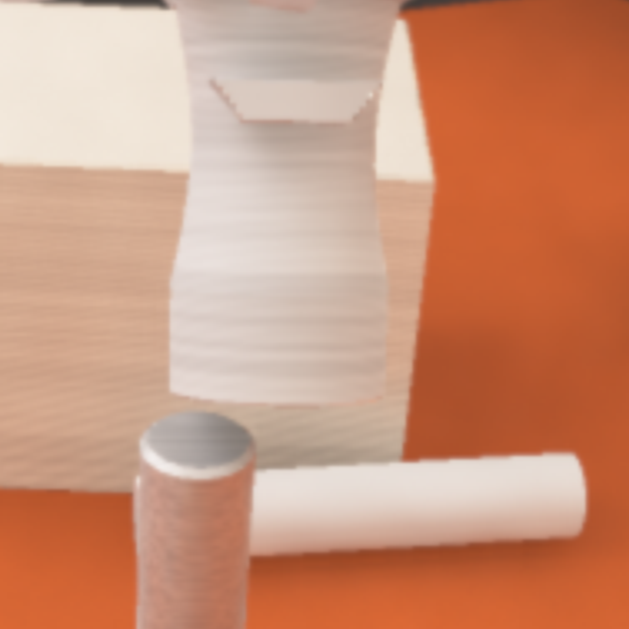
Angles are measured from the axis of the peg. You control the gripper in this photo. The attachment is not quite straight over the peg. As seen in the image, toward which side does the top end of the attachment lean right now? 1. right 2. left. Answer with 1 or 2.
2
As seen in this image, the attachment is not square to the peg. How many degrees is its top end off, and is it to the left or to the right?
2 degrees, to the left
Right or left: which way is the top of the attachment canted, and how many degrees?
Left, 2 degrees
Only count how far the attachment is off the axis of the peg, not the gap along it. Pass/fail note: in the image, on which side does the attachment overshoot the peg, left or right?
Right
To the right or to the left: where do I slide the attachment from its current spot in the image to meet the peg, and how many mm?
To the left, 6.8 mm
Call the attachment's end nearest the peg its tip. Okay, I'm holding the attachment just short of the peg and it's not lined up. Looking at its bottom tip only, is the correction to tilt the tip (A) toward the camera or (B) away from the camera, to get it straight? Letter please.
B
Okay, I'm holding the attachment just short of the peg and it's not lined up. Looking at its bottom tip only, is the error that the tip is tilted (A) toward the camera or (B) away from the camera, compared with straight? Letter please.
A
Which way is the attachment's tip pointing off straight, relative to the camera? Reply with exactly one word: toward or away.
toward
